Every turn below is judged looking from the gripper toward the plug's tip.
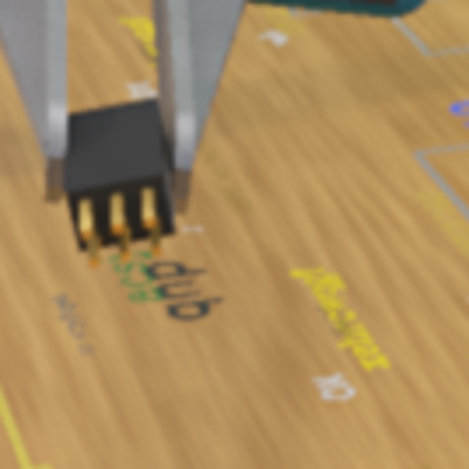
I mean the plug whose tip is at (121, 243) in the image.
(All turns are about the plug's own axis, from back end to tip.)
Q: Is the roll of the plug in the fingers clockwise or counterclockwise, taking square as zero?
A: clockwise

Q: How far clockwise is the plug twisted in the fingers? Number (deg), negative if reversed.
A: 16.9
